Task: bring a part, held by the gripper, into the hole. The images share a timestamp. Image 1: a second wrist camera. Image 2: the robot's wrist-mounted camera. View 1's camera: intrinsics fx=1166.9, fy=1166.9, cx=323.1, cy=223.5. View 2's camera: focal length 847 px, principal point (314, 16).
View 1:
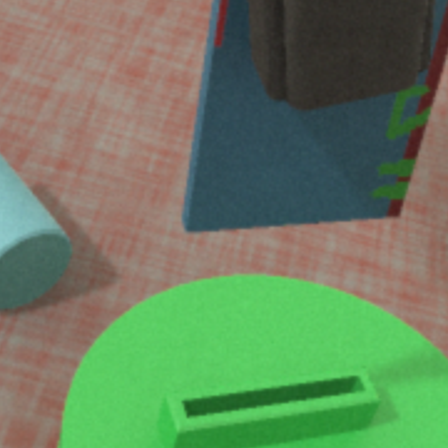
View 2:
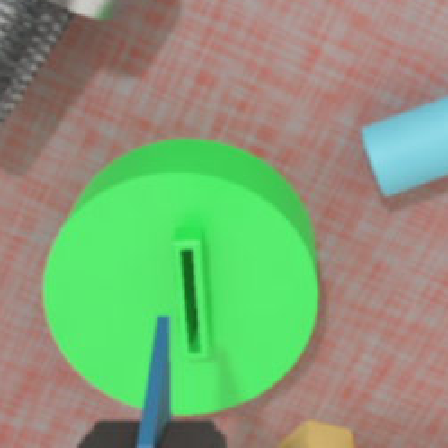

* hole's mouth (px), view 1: (276, 395)
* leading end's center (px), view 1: (293, 219)
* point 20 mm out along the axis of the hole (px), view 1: (315, 289)
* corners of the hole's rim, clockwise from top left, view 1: (181, 400), (358, 375), (366, 391), (187, 417)
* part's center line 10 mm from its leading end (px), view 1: (309, 144)
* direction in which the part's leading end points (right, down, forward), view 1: [-0.18, 0.76, 0.63]
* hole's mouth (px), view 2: (190, 302)
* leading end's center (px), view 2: (164, 379)
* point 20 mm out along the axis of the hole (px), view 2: (177, 364)
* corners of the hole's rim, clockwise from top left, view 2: (179, 249), (192, 249), (200, 353), (188, 353)
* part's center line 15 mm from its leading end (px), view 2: (157, 439)
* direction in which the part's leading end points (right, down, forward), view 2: [-0.10, -0.20, 0.98]
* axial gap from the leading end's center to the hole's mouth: 32 mm
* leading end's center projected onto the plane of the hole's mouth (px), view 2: (187, 276)
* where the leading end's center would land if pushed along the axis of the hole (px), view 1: (232, 403)

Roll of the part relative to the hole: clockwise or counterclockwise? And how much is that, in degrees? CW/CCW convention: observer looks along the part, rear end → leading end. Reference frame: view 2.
clockwise, 3 degrees

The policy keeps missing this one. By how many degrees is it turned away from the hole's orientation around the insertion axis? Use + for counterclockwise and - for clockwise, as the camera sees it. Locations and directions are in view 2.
-3°

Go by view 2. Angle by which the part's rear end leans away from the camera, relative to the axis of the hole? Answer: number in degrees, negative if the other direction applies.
-4

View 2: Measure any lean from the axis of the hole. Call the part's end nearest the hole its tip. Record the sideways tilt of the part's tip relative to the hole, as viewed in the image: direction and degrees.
Left, 3°

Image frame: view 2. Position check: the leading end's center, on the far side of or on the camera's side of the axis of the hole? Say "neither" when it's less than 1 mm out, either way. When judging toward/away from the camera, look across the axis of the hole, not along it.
camera's side

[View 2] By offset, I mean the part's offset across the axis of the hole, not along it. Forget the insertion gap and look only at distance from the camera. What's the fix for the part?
Move it away from the camera.

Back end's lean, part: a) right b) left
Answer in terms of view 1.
b
